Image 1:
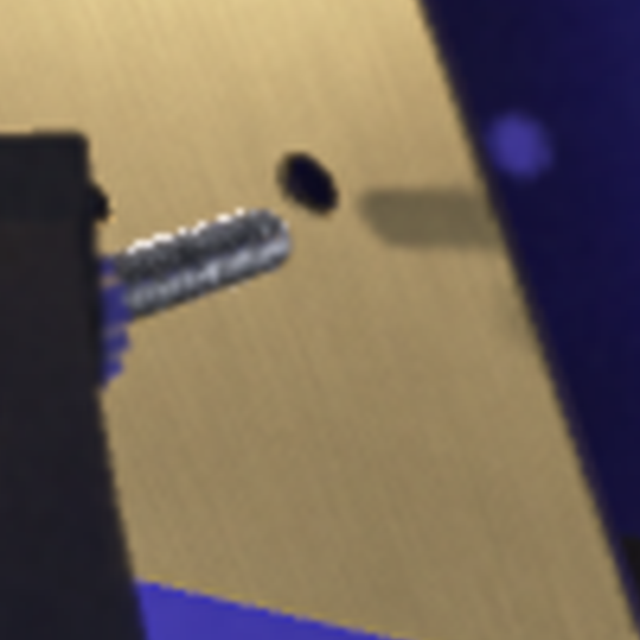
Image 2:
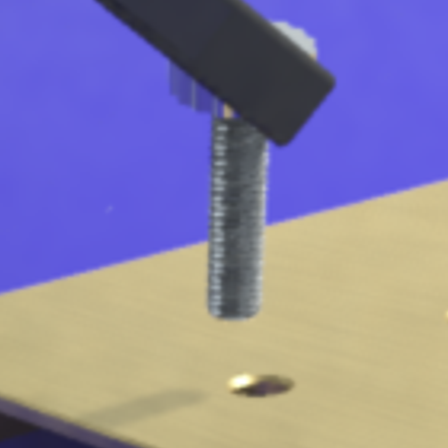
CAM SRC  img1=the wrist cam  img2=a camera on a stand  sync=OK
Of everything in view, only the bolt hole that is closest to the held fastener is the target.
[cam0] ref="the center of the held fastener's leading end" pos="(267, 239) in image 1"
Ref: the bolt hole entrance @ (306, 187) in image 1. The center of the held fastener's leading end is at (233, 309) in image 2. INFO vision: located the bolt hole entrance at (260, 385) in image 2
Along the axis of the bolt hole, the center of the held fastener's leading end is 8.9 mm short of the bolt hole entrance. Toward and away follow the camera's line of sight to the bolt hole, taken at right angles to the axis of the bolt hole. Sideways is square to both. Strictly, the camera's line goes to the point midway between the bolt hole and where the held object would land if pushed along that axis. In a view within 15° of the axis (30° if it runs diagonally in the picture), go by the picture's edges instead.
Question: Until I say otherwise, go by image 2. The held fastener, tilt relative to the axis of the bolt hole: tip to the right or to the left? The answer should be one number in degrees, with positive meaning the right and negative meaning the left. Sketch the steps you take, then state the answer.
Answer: Tip at (233, 309)
20 mm back along its center line: (239, 138)
If it were straight, that would be at (224, 122)
The difference has a component of 14.4 px to the right
At about 9.9 px/mm, that's 14.4 / 9.9 = 1.5 mm
Its back end leans asin(1.5 / 20) = 4° that way, so its tip points to the left
Answer: -4

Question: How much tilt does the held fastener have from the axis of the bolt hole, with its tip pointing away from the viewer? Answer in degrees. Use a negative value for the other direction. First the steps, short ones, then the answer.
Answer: If it were straight, the held fastener would be seen about 74° from end-on
It's seen about 59° from end-on
Its back end leans 74 - 59 = 15° toward the viewer, so its tip points away from the viewer
Answer: 15

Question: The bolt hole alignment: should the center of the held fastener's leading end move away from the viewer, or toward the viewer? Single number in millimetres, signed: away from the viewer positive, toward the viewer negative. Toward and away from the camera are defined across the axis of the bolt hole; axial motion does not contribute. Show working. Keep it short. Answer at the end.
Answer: Image 2: tip at (233, 309), bolt hole at (260, 385)
Image 1: tip at (267, 239), bolt hole at (306, 187)
Let g be the gap along the axis, d the offset away from image 2's camera, and s the offset to the right in image 2
s ≈ -2.5 mm
In image 2 it looks 8.2 mm out along the axis: 0.95 g + 0.31 d = 8.2
In image 1 it looks 1.8 mm across the axis (down is positive): 0.46 d - 0.89 s = 1.8
Solving: g = 8.9 mm, d = -0.9 mm
Answer: 0.9
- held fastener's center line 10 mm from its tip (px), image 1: (194, 263)
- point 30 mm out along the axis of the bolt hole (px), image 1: (80, 342)
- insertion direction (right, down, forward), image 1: [0.67, -0.44, 0.59]
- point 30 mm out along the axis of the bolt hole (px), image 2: (247, 108)
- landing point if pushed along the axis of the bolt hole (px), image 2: (237, 388)
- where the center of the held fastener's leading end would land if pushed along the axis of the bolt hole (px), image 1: (328, 196)
